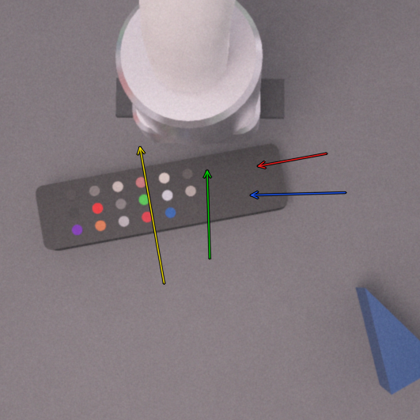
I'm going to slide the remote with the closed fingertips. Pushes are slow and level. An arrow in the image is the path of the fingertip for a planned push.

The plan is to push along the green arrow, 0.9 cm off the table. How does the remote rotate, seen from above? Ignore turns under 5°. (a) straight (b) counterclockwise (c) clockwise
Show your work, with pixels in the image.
The push goes from [209, 258] to [207, 170].
In the image, it goes mostly up.
The center of mass is at [163, 197].
The push's line passes right of the center of mass.
Pushing up, right of the center of mass, turns it counterclockwise.
Answer: b
